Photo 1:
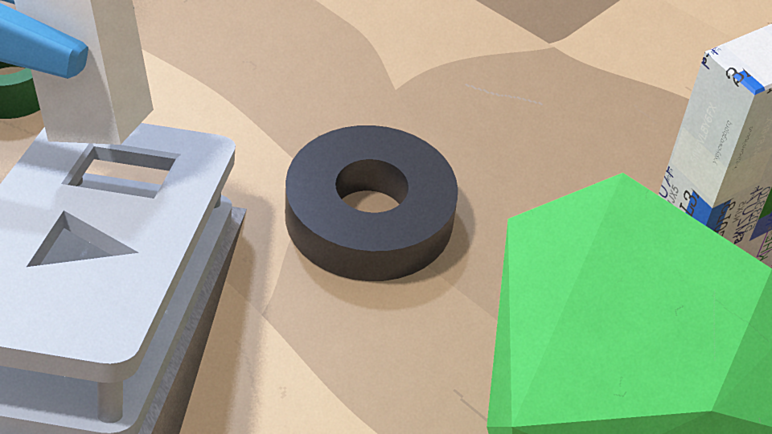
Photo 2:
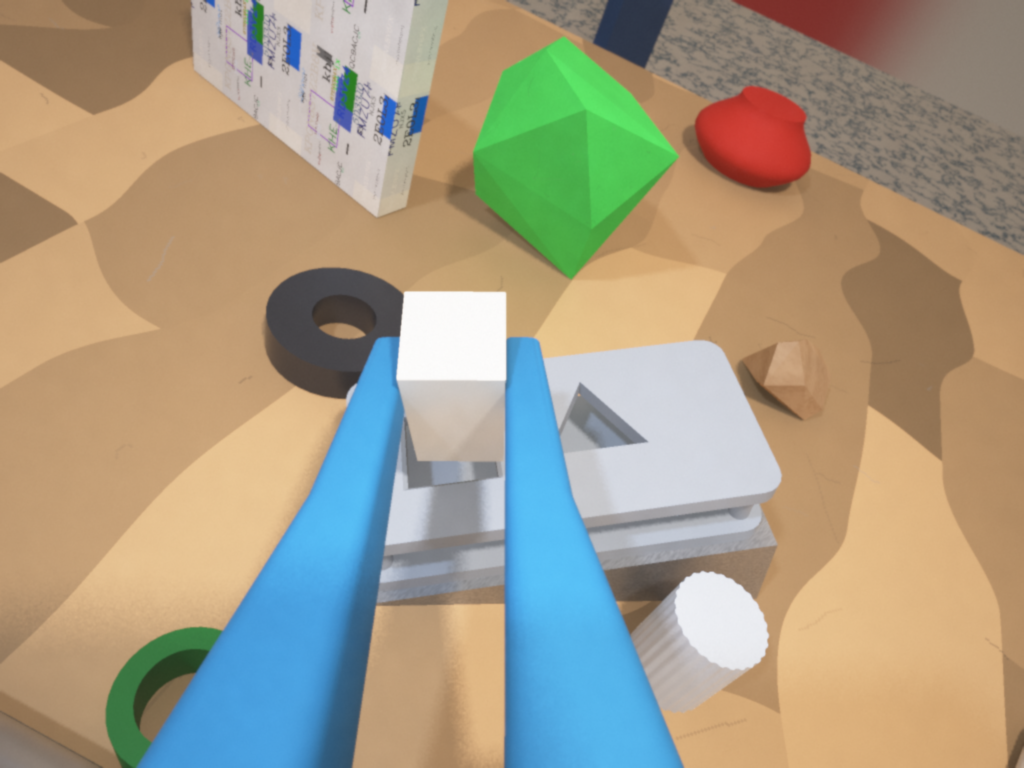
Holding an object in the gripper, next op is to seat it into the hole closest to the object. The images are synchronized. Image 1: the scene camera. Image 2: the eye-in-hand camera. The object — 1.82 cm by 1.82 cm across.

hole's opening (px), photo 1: (122, 168)
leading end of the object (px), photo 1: (101, 125)
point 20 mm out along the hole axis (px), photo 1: (123, 92)
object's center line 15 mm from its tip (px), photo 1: (88, 65)
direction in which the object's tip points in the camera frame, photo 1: [0.09, 0.86, 0.49]
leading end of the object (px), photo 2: (462, 422)
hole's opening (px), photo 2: (449, 443)
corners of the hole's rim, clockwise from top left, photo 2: (403, 414), (487, 404), (498, 474), (407, 486)
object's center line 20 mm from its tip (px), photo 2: (457, 376)
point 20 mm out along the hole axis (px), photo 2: (441, 388)
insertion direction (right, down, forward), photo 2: [0.02, 0.66, 0.75]
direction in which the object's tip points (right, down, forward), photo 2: [-0.01, 0.50, 0.87]
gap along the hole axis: 12.6 mm
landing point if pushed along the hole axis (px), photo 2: (465, 455)
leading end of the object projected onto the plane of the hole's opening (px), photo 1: (101, 172)
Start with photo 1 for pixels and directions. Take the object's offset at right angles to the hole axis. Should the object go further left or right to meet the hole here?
right
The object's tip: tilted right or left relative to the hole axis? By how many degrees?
right, 11°
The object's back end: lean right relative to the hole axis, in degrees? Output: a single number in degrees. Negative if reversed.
-11
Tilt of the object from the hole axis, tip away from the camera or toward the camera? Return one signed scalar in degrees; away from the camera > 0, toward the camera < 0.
-3
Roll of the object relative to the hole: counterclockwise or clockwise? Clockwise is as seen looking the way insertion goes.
clockwise
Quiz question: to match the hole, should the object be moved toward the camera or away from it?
Away from it
